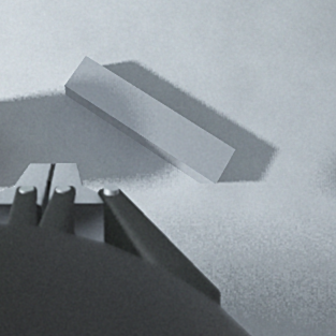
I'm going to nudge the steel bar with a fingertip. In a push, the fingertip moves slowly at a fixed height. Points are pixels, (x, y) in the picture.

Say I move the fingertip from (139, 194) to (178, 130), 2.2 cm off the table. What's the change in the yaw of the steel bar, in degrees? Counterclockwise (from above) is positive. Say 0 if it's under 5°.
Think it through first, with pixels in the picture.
In the picture, it goes mostly up.
The center of mass is at (143, 119).
The push's line passes right of the center of mass.
Pushing up, right of the center of mass, turns it counterclockwise.
Answer: 26
